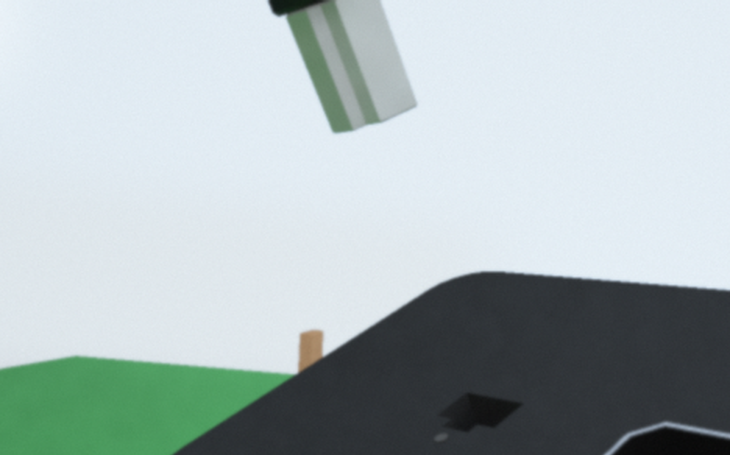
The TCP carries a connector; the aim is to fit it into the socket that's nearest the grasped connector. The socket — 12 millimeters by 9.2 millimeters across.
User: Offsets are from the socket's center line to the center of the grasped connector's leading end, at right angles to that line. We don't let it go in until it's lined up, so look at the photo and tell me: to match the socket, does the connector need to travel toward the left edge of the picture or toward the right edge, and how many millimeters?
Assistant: Toward the right edge, 1 mm
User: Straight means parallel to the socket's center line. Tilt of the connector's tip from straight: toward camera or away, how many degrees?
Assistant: Toward, 3°
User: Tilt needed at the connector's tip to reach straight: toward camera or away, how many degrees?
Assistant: Away, 3°
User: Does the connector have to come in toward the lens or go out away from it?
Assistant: in
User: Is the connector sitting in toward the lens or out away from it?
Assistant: out
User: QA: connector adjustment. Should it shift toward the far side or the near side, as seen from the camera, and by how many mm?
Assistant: Near side, 11 mm
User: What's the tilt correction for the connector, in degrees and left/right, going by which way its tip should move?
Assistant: 3° left
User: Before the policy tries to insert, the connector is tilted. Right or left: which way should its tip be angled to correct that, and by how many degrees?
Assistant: Left, 3 degrees
